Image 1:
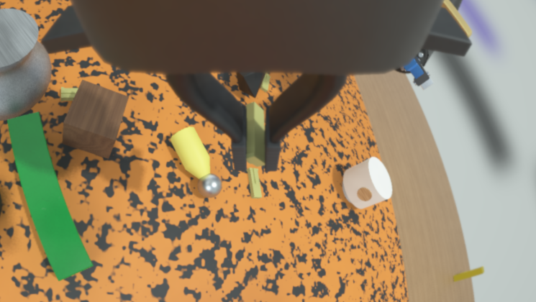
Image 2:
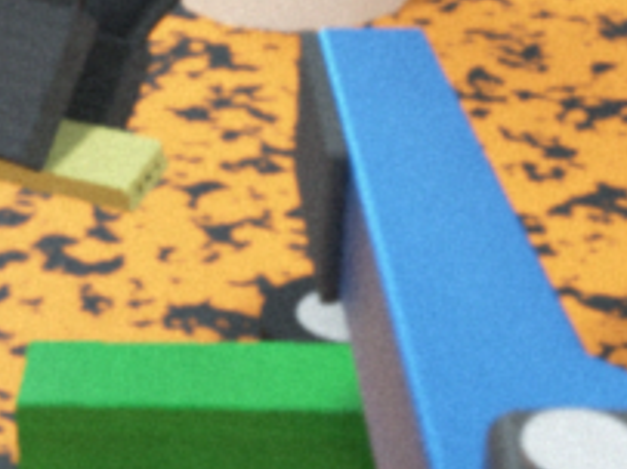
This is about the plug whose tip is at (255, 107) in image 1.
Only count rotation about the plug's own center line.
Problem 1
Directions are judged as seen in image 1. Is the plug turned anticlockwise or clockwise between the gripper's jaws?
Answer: Anticlockwise
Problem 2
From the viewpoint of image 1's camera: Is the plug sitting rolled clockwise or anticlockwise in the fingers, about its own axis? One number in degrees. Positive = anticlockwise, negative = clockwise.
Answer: 31
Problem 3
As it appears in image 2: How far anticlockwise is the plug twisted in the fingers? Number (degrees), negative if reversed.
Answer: -31
